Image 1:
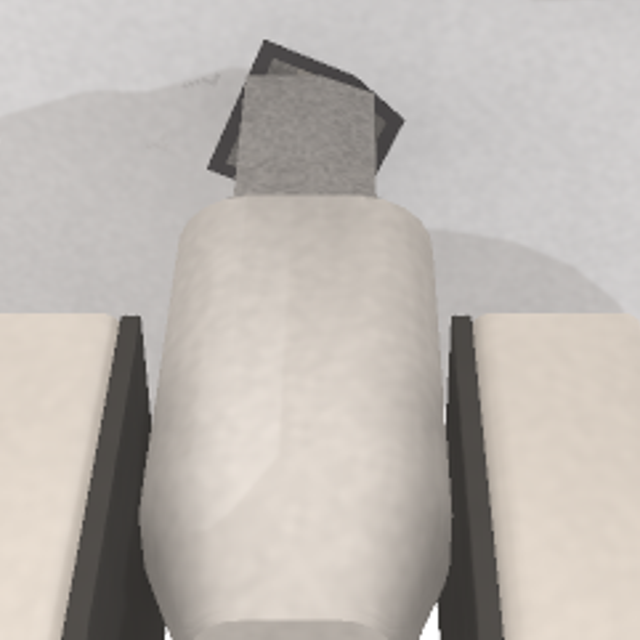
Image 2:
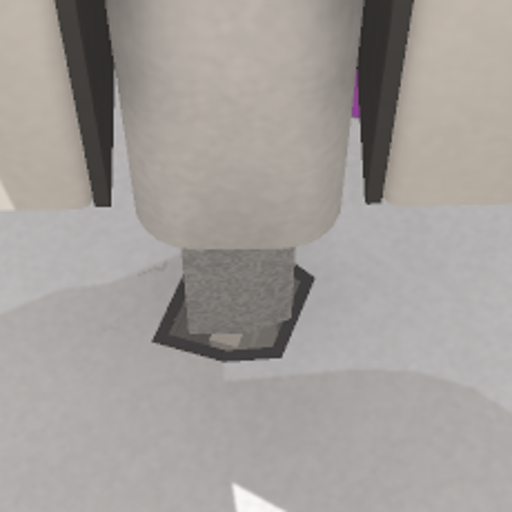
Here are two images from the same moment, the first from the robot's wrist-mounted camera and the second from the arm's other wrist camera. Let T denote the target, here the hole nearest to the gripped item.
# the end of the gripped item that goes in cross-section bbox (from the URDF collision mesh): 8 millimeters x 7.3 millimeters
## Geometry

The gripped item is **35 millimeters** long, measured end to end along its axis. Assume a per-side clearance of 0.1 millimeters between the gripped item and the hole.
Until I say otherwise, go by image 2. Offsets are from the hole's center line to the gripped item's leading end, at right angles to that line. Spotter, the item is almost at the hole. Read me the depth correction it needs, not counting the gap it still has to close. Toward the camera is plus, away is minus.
+0.7 mm

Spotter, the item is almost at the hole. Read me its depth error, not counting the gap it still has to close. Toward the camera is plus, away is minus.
-0.7 mm
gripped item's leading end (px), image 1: (310, 130)
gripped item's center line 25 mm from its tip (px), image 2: (235, 29)
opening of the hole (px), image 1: (308, 135)
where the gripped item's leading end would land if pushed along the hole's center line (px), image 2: (240, 291)

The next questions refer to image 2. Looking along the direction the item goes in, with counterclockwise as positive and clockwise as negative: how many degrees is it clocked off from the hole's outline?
22°

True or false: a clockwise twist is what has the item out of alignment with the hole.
False

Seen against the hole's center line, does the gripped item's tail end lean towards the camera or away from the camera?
towards

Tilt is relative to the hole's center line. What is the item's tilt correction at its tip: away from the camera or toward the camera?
The tip needs 3° toward the camera.

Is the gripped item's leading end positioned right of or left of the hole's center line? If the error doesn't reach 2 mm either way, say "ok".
ok

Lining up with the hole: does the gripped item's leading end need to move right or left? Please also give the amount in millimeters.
left, 0.3 mm
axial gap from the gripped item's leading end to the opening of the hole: 0.6 mm
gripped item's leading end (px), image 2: (239, 287)
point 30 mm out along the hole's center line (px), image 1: (214, 546)

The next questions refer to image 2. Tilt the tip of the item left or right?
Right
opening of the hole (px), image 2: (237, 301)
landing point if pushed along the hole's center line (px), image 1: (312, 124)
